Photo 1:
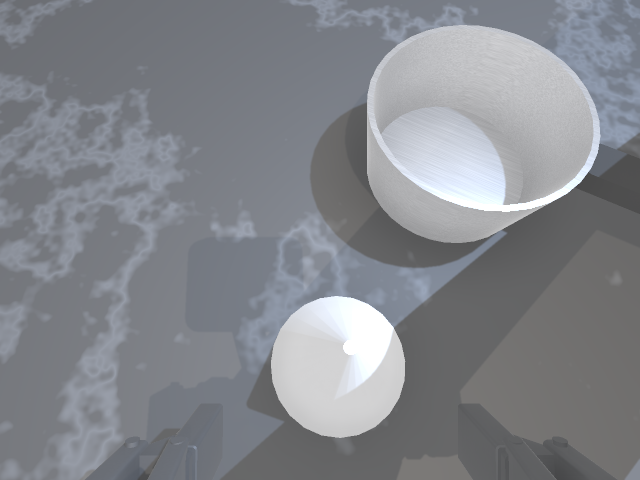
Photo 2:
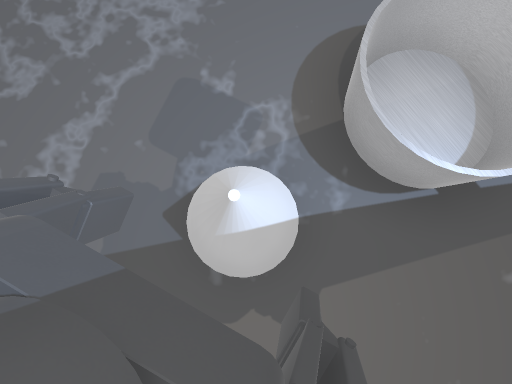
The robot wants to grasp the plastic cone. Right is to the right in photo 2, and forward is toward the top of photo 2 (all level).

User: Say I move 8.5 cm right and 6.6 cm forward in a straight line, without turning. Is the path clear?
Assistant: No.
